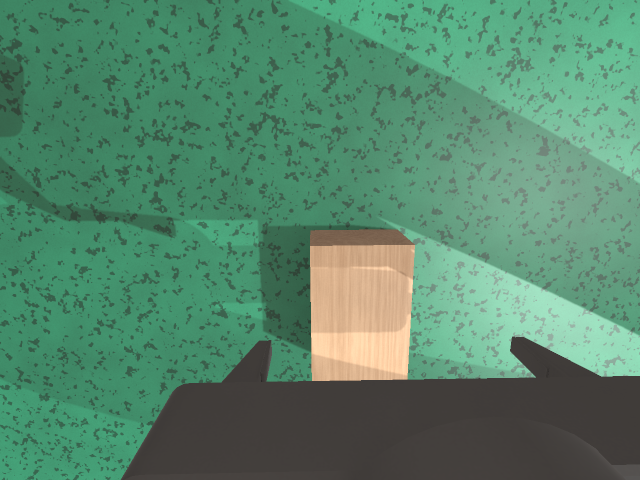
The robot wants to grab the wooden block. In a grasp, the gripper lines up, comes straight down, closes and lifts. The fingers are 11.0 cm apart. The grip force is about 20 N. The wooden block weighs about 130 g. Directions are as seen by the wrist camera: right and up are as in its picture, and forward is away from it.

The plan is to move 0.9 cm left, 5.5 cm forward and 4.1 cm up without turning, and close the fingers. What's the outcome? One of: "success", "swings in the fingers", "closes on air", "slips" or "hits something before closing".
success

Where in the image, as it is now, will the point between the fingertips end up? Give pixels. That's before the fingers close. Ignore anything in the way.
(359, 251)
